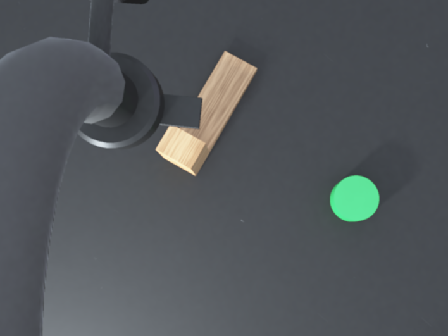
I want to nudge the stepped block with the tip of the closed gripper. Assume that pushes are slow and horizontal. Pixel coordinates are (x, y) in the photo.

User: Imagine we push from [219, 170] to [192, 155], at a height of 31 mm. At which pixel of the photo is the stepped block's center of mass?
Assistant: [197, 130]

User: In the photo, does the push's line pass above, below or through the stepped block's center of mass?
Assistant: Below it

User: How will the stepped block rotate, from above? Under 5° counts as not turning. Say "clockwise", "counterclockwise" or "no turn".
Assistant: clockwise
